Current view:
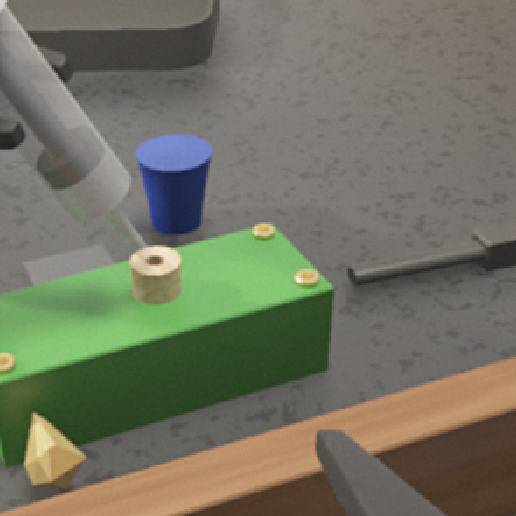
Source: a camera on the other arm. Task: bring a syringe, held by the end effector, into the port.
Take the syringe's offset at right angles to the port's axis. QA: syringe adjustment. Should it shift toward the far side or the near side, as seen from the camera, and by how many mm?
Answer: Far side, 2.5 mm

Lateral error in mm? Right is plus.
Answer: -2.3 mm

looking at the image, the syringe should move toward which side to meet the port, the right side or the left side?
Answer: the right side

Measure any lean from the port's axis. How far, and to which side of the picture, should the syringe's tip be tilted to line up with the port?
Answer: 29° to the left

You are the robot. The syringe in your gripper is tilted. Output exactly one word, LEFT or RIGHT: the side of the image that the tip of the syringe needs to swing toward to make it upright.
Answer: LEFT

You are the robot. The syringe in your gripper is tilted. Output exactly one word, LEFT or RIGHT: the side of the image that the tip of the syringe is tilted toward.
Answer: RIGHT

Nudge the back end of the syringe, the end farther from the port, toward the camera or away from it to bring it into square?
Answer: Away from it
